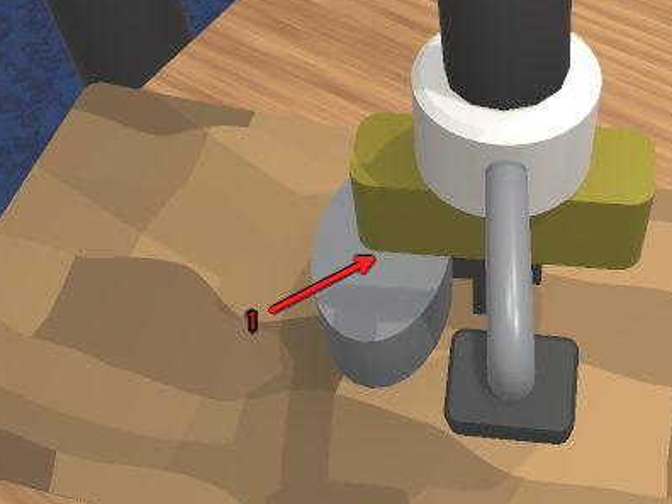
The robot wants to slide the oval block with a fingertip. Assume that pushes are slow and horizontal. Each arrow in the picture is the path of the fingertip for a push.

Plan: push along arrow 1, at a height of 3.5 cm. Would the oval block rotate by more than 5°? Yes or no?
No

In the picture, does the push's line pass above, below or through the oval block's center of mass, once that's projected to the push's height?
Through it

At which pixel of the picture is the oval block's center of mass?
(385, 270)

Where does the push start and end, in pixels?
From (272, 310) to (371, 258)
